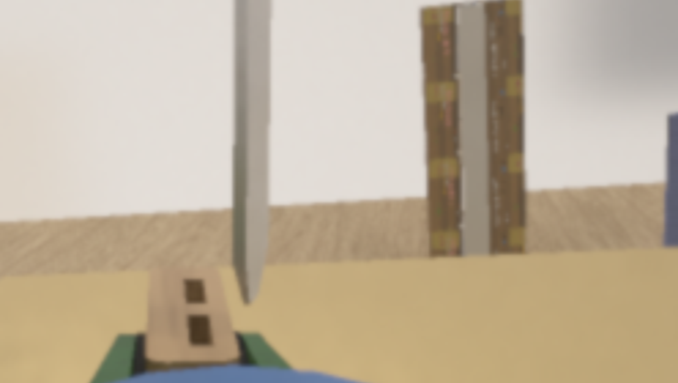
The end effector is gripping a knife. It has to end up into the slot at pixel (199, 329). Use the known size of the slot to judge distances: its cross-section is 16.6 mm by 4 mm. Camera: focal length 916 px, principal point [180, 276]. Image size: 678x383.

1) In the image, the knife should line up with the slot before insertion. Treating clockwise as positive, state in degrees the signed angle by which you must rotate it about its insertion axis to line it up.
-20°
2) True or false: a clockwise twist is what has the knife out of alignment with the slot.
True
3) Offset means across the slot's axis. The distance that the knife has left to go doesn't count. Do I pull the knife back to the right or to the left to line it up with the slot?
left
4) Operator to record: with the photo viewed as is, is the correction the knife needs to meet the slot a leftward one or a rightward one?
Leftward
